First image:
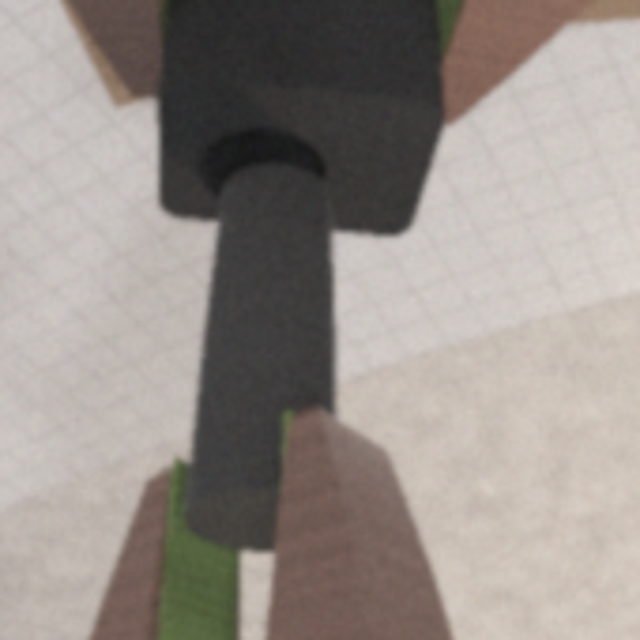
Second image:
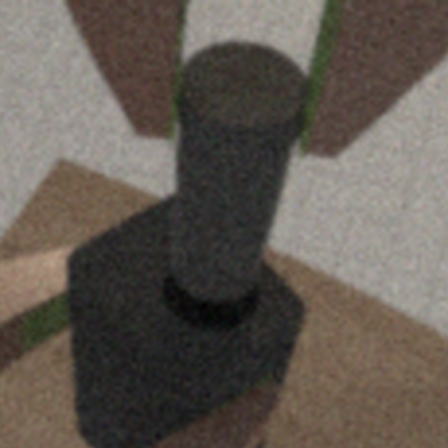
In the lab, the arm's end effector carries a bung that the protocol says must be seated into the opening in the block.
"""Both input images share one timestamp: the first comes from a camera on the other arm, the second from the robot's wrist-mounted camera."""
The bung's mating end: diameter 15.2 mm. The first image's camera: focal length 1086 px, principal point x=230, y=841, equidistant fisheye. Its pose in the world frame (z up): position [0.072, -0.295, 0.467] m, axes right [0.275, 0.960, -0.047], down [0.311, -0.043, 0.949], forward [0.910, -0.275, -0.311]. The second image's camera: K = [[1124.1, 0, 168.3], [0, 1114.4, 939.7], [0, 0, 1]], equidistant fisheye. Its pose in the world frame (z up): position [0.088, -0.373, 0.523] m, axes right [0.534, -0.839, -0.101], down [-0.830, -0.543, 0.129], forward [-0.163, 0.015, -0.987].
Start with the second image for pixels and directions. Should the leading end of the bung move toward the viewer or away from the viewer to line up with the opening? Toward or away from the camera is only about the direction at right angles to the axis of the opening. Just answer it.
toward

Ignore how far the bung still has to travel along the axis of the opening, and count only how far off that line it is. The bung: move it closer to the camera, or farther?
Closer
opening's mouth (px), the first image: x=261, y=170
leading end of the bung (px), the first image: x=276, y=200
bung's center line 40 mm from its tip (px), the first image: x=262, y=476
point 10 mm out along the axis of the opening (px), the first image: x=258, y=230
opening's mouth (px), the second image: x=211, y=291
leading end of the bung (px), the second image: x=216, y=266
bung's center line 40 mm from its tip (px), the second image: x=240, y=109
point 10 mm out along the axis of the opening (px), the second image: x=216, y=257
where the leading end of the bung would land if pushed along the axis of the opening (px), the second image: x=214, y=275
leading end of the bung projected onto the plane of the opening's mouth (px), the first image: x=277, y=184
